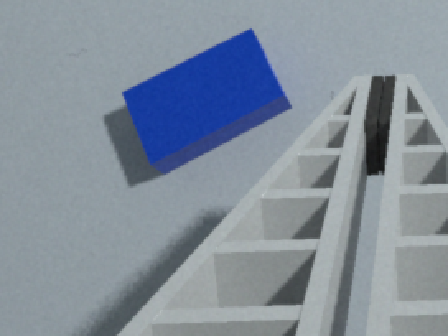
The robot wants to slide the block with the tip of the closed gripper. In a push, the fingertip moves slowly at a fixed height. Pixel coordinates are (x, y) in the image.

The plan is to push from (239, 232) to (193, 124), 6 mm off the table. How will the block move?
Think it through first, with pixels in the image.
In the image, it goes mostly up.
The center of mass is at (208, 100).
The push's line passes left of the center of mass.
Pushing up, left of the center of mass, turns it clockwise.
Answer: It slides, and turns clockwise by about 25° (seen from above).
